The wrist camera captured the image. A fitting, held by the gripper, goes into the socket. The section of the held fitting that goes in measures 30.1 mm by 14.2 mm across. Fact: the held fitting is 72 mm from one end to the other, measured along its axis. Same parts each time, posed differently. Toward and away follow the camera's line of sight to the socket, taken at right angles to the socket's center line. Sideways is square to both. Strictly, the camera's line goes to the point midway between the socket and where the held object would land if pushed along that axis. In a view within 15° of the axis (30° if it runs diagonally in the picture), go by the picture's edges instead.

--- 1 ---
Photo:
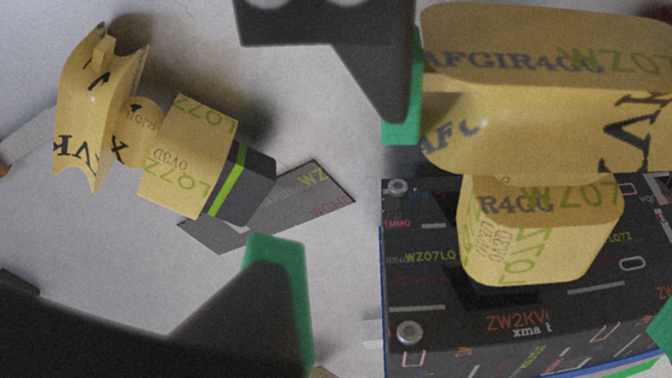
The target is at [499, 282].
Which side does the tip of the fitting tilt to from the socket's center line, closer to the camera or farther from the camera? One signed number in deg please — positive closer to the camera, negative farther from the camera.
0

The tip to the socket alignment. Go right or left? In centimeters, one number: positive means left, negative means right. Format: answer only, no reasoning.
0.12

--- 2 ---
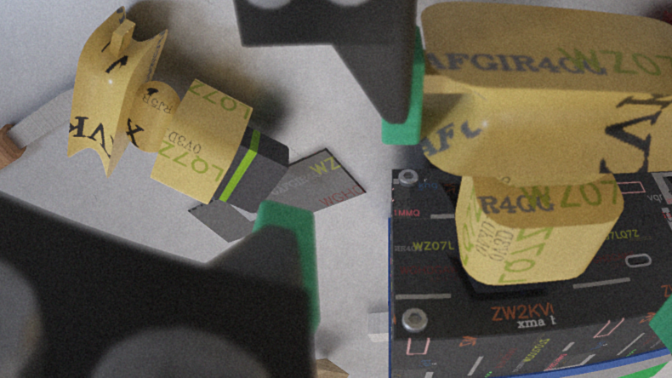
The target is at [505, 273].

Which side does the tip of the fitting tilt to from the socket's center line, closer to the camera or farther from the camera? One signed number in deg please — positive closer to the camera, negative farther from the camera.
0

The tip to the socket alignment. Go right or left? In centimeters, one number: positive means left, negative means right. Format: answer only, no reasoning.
0.00

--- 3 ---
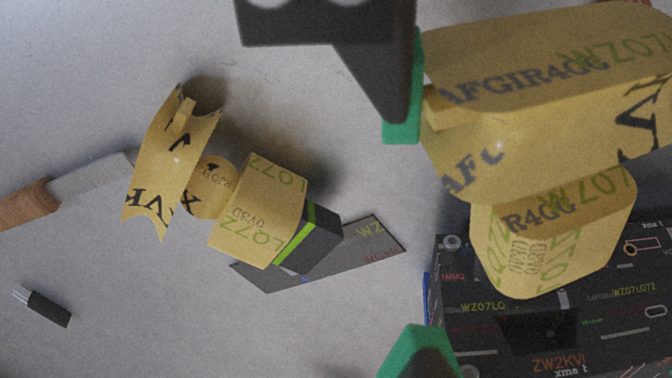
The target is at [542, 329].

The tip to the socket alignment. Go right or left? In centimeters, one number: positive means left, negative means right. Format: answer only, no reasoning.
-1.13

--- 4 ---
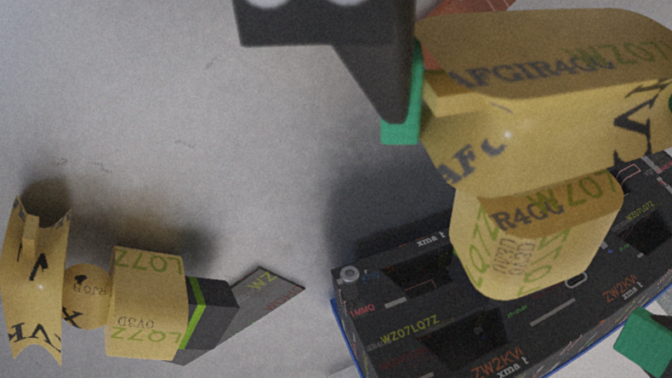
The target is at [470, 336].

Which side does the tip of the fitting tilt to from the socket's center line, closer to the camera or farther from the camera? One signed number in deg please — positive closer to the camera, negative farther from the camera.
2

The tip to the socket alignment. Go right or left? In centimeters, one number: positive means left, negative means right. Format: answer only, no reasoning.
0.30

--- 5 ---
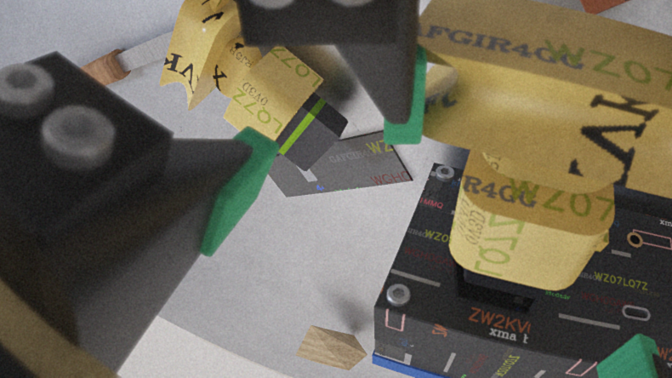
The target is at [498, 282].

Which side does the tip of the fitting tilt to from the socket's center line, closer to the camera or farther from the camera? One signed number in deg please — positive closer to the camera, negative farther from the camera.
0

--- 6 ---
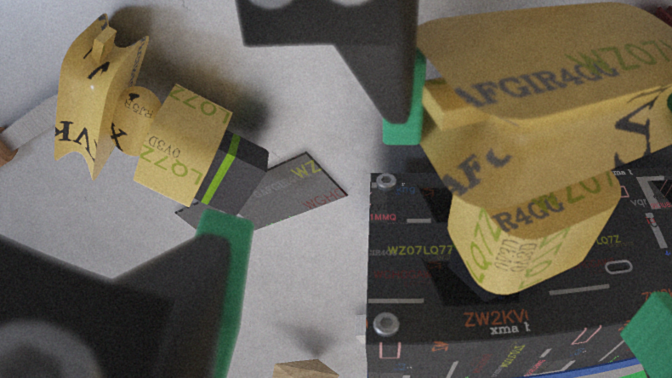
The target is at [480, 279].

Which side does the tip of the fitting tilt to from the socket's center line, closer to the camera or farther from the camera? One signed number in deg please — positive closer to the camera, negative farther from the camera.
0

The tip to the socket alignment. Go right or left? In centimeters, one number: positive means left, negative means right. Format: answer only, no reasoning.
0.56
